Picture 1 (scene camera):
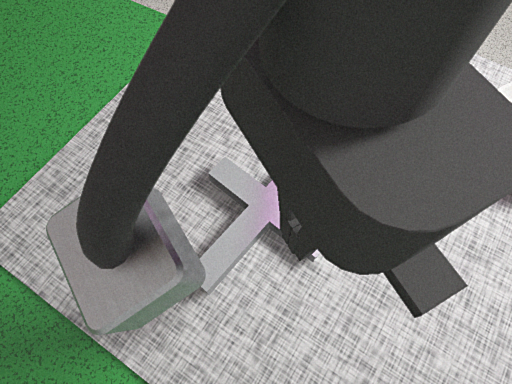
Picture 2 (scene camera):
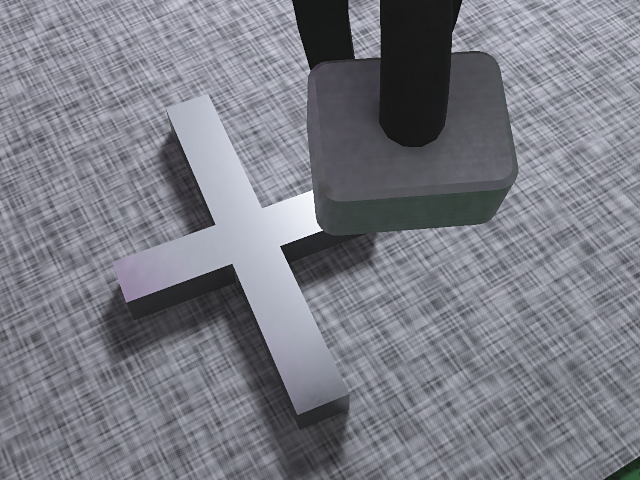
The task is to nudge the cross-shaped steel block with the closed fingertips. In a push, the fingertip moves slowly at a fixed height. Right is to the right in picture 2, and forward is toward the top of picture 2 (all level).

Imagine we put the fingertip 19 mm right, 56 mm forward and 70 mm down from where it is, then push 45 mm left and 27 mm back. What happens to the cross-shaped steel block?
It slides along with almost no turn.
